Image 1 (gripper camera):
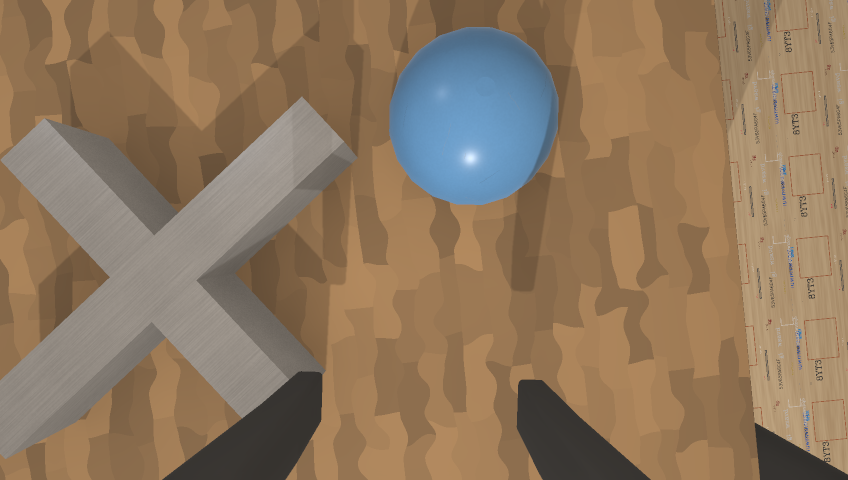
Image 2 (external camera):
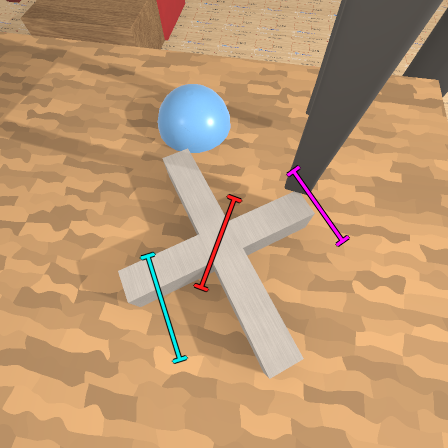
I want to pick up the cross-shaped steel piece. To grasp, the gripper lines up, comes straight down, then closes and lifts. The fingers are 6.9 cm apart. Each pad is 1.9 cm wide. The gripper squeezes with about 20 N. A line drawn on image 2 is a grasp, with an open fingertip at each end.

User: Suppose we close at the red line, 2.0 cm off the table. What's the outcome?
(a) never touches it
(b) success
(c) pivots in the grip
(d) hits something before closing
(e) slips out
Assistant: b
